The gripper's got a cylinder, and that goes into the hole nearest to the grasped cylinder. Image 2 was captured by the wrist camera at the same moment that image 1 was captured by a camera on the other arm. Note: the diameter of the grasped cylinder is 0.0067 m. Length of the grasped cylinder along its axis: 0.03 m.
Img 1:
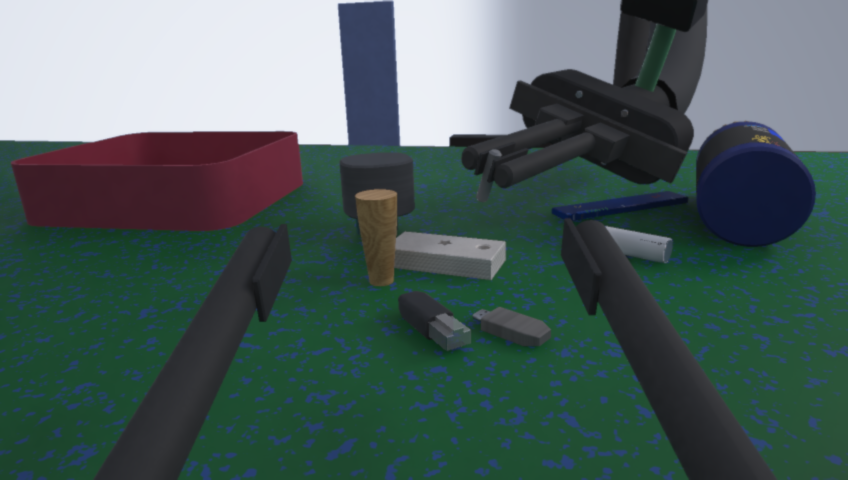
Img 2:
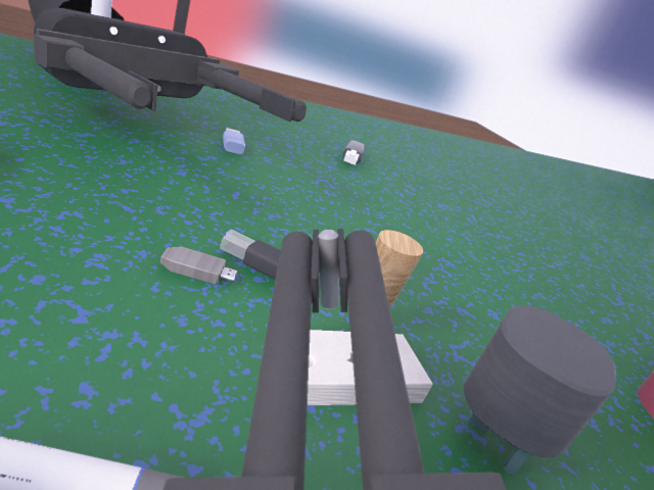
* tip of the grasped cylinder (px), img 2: (329, 306)
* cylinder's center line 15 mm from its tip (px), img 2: (329, 270)
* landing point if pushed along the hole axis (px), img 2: (308, 359)
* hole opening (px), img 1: (483, 246)
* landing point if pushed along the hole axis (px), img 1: (481, 246)
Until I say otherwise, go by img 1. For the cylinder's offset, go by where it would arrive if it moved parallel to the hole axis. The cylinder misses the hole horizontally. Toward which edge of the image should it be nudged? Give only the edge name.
right
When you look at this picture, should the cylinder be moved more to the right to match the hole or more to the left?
right
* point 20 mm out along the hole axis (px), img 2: (320, 320)
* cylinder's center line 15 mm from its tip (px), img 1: (488, 176)
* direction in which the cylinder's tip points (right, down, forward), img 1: [-0.20, 0.82, 0.53]
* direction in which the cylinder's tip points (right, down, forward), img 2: [0.02, 0.89, 0.45]
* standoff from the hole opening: 26.9 mm
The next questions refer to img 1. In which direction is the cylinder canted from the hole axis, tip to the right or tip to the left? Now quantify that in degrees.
15 degrees left
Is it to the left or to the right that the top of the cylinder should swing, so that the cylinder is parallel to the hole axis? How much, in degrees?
15 degrees left
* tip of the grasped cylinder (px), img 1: (481, 200)
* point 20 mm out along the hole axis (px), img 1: (483, 212)
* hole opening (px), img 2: (304, 359)
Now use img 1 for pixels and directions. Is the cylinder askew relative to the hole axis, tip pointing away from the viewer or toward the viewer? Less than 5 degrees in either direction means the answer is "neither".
away
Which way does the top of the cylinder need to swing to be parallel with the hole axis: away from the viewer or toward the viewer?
away
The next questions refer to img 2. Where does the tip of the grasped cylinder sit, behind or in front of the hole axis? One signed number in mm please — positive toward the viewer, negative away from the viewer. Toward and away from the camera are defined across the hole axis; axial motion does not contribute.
-0.5
